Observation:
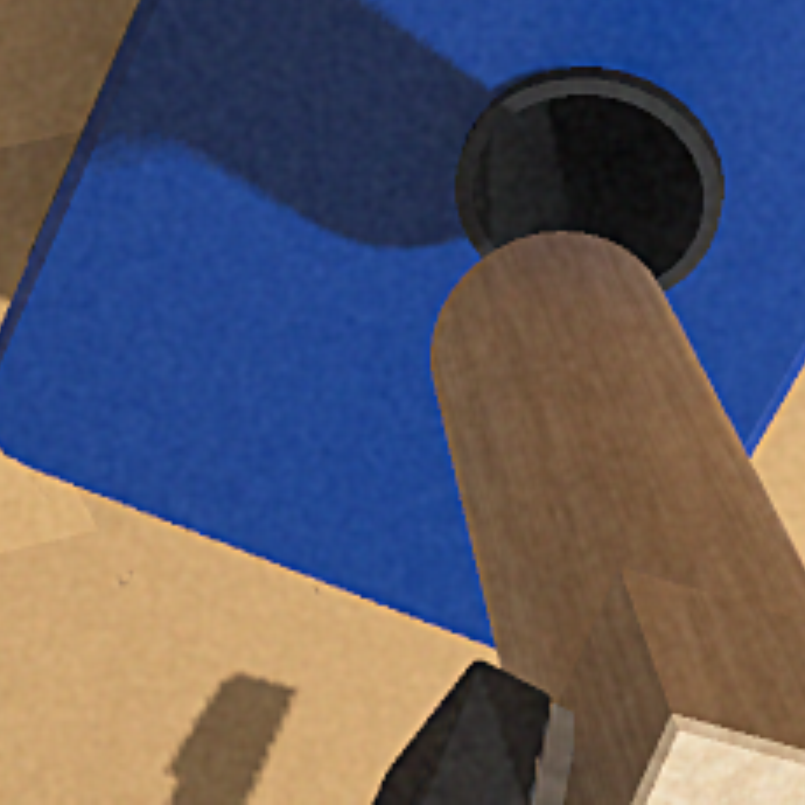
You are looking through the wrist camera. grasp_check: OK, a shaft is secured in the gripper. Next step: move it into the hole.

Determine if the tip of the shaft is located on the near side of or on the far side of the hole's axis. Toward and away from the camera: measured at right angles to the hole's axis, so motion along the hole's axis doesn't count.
near side

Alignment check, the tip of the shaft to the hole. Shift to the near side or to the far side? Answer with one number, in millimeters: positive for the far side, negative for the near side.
2

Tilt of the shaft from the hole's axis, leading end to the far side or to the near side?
far side

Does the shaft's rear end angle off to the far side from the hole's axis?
no

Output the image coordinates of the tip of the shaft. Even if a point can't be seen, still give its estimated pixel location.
[550, 338]

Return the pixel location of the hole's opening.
[588, 196]

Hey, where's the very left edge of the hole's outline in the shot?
[475, 168]

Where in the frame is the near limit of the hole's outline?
[615, 98]

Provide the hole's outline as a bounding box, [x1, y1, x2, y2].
[472, 94, 704, 294]

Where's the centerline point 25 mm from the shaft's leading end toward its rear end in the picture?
[594, 457]

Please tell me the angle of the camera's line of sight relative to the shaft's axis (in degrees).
22.5

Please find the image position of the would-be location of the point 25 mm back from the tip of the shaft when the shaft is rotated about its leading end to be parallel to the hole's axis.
[498, 528]

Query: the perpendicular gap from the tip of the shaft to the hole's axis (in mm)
2
